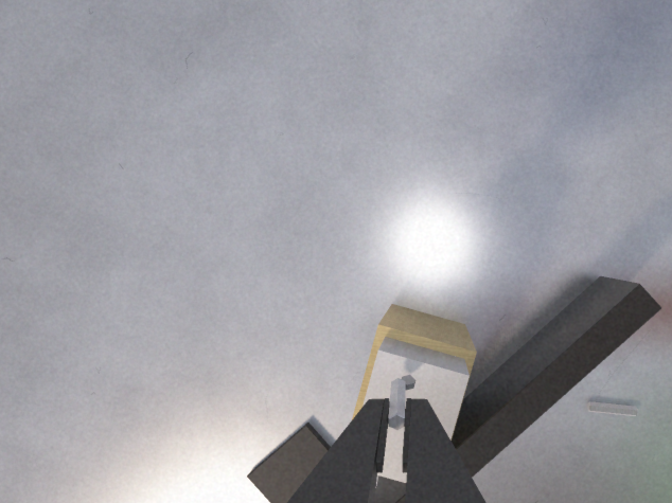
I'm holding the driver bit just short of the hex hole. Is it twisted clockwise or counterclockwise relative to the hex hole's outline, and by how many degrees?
Counterclockwise, 16 degrees.
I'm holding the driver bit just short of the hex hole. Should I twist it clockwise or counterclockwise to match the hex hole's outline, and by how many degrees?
Clockwise, 16 degrees.
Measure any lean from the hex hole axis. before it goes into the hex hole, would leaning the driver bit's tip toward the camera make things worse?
yes
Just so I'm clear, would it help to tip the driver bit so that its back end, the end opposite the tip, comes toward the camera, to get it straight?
Yes
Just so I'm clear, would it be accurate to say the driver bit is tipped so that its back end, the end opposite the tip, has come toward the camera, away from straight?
No
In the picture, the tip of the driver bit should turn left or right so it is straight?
right
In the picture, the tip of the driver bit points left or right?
left
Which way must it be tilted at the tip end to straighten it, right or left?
right
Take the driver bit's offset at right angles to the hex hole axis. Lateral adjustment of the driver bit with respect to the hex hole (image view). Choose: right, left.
Right
